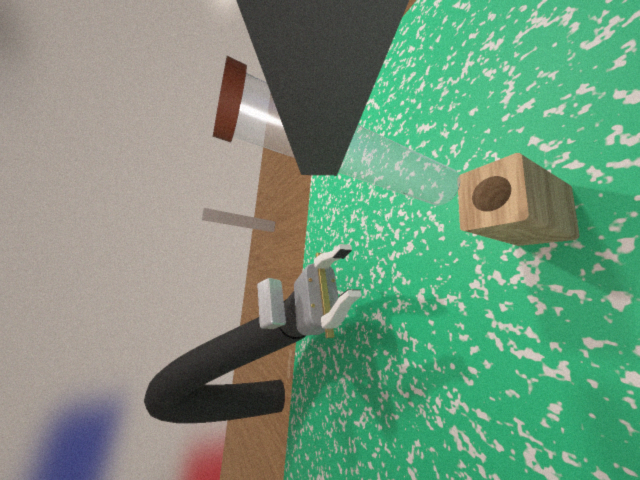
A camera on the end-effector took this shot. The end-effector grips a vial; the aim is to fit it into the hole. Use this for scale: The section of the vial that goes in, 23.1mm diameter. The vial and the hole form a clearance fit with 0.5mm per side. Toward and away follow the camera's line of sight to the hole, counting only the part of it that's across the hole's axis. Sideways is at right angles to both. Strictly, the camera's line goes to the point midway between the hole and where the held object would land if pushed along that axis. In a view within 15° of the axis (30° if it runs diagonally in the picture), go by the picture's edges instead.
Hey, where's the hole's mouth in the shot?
(490, 193)
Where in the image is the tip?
(442, 187)
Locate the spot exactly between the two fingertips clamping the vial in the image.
(319, 141)
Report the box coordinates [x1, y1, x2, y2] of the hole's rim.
[472, 176, 511, 211]
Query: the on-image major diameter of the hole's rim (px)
42 px
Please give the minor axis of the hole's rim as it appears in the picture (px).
32 px
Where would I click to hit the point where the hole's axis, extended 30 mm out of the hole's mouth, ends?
(463, 182)
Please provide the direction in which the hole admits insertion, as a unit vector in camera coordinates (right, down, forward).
[0.88, 0.15, 0.46]
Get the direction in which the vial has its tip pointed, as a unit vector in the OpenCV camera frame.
[0.88, 0.16, 0.45]
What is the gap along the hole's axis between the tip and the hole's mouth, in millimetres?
40 mm
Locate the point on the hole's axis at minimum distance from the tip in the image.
(453, 177)
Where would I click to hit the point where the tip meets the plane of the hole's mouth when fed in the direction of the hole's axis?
(480, 201)
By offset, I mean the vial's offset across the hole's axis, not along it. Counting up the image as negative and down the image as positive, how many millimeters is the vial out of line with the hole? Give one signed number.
+7 mm
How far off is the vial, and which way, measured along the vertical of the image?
7 mm toward the bottom
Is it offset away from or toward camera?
Away
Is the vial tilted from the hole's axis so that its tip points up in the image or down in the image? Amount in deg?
0 degrees
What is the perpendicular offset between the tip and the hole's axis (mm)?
8 mm
